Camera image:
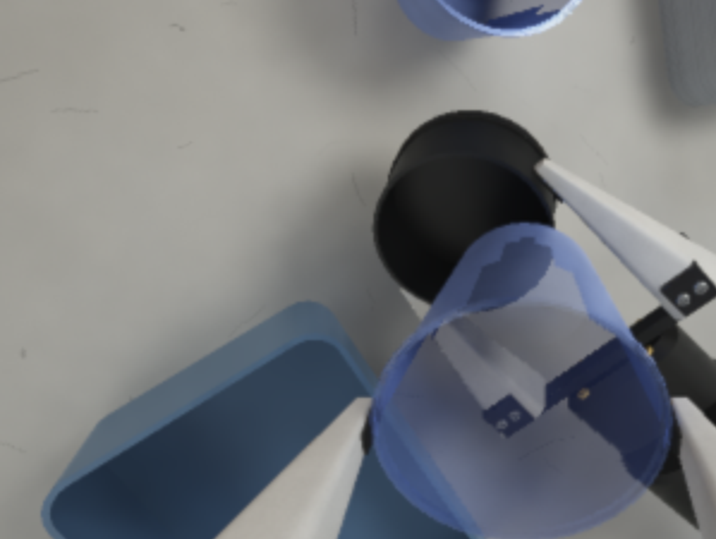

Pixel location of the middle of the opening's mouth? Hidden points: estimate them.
(464, 238)
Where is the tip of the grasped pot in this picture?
(525, 289)
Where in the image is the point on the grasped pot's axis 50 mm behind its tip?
(523, 364)
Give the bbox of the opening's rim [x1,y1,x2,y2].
[377, 156, 551, 308]
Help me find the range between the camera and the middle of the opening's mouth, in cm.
22.8 cm
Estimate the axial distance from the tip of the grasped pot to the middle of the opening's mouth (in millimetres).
7 mm
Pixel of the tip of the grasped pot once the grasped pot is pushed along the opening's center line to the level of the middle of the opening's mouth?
(525, 278)
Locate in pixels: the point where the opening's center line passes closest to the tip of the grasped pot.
(462, 248)
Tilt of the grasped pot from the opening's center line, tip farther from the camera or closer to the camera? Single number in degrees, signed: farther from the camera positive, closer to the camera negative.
7
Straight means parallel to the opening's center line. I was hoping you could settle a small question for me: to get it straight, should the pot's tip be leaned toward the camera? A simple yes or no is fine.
Yes
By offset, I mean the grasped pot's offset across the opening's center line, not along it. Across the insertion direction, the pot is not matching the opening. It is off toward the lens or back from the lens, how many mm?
Back from the lens, 15 mm.
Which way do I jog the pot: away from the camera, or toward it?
toward
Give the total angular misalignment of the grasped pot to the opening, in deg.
7°
